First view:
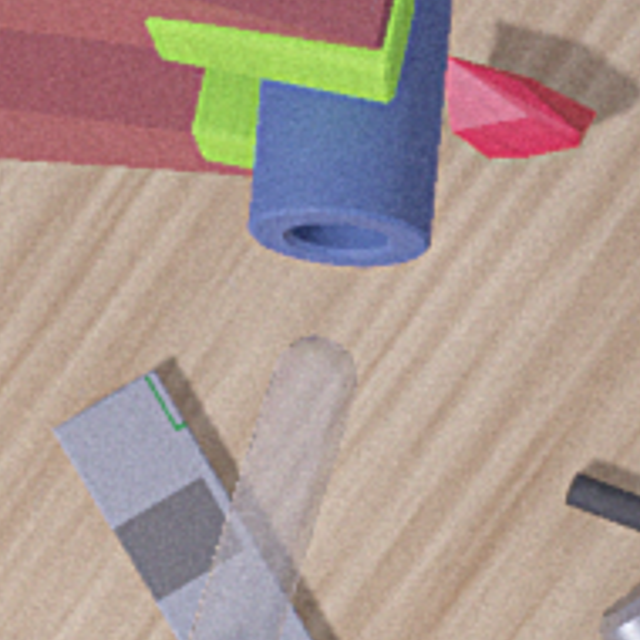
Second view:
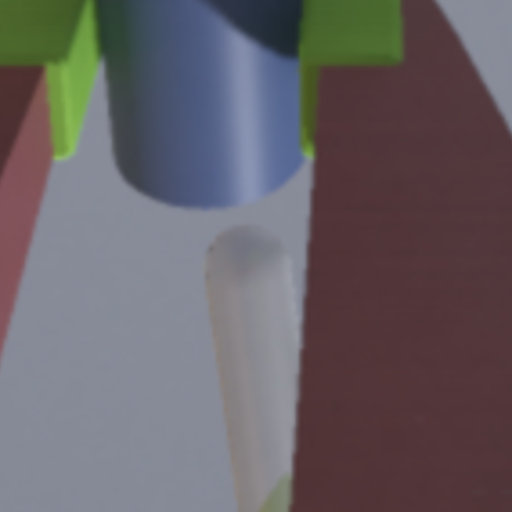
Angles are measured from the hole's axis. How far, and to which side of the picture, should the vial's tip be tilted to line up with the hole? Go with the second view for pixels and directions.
4° to the right

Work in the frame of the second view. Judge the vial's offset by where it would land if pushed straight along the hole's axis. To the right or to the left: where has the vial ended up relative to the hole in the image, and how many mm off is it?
To the right, 2 mm

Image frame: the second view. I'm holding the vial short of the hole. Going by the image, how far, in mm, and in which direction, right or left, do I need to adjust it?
2 mm, left

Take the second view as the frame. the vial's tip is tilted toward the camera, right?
no
